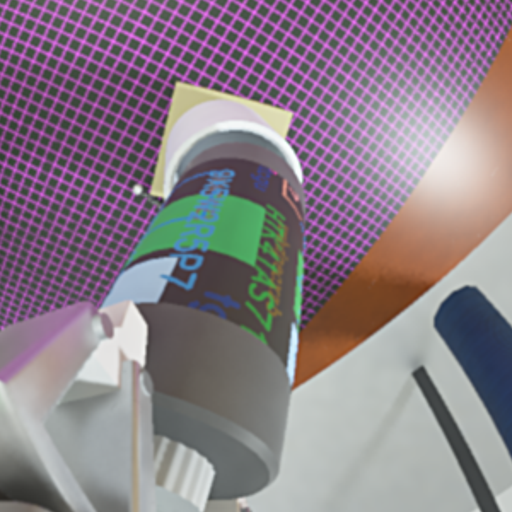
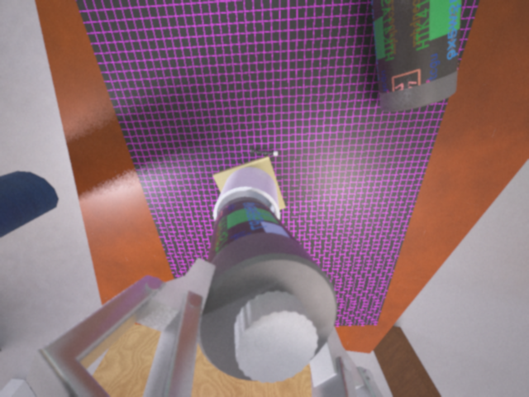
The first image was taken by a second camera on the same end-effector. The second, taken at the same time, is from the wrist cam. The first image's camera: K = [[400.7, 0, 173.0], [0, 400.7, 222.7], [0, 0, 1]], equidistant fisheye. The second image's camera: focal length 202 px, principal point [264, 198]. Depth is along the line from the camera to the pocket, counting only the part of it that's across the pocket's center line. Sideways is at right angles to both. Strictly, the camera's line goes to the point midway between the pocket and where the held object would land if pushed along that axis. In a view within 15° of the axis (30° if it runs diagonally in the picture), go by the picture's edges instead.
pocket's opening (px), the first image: [234, 190]
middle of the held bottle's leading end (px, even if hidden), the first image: [241, 201]
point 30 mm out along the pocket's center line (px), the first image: [243, 214]
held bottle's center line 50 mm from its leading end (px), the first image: [222, 261]
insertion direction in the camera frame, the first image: [0.00, -0.45, 0.89]
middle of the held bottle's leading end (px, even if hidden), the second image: [245, 225]
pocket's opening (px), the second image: [246, 217]
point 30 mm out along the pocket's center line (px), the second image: [244, 232]
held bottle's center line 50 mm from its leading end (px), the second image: [250, 244]
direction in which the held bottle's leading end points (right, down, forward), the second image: [-0.18, -0.19, 0.96]
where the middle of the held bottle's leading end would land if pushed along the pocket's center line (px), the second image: [246, 218]
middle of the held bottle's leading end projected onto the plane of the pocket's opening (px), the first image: [236, 189]

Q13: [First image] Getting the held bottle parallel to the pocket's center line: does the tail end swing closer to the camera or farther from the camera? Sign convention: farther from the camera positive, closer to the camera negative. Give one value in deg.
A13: -0.3

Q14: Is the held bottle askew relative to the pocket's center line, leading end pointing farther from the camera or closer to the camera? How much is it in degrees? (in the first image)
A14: closer, 0.3°

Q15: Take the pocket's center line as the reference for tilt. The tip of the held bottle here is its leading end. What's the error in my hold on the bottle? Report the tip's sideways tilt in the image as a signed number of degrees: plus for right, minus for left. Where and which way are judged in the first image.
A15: 18.5°

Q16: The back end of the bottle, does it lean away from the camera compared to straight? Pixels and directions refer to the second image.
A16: No

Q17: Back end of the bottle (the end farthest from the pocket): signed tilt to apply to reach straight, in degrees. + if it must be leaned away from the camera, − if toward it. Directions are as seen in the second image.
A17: 16.8°
